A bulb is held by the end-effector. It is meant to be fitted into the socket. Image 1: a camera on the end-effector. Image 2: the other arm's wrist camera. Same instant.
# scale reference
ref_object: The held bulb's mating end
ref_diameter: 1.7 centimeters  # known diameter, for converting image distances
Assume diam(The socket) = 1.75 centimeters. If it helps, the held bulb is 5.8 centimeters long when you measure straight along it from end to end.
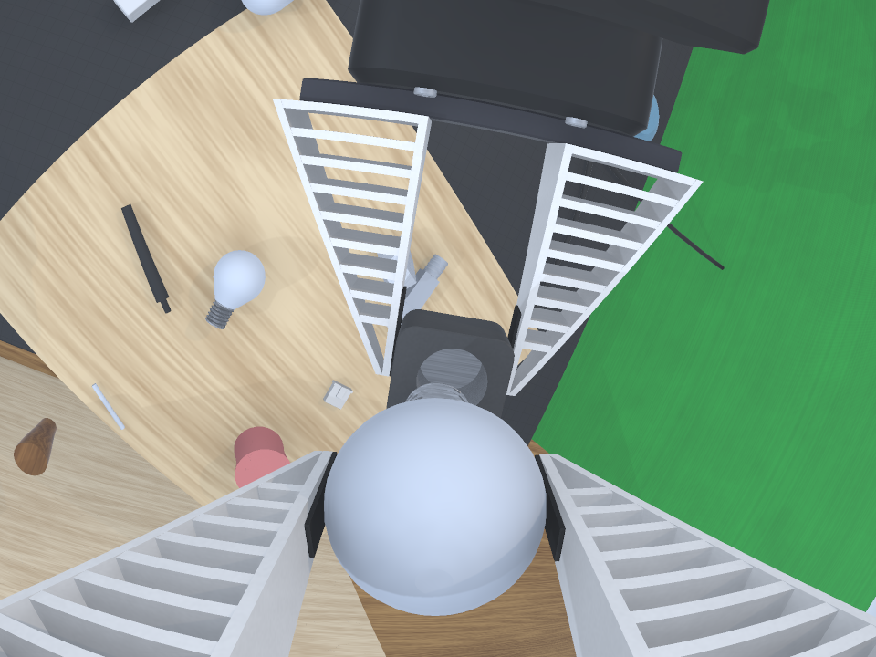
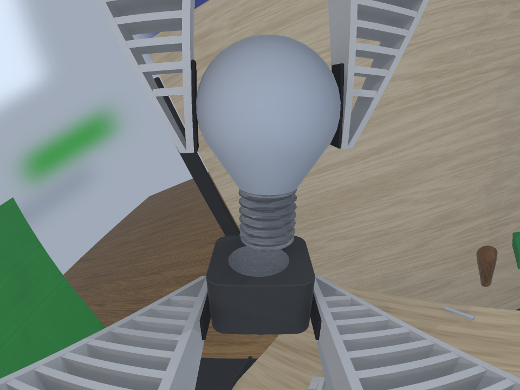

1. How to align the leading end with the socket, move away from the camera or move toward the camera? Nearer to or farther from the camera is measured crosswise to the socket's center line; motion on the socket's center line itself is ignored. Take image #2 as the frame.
Toward
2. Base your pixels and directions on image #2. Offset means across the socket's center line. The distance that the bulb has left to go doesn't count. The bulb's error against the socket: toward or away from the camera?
Away
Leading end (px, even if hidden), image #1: (436, 412)
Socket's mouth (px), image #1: (452, 382)
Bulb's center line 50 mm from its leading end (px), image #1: (434, 546)
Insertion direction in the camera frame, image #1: [0.00, -0.25, 0.97]
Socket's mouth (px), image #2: (258, 259)
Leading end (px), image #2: (267, 238)
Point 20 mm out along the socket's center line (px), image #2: (258, 193)
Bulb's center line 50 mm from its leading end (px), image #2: (268, 65)
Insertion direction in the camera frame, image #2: [0.00, 0.95, 0.33]
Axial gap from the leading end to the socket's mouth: 3.0 mm
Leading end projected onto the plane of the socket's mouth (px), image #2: (267, 246)
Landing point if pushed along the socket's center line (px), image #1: (436, 407)
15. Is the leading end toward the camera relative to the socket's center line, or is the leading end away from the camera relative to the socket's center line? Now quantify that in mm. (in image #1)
Away, 6.7 mm
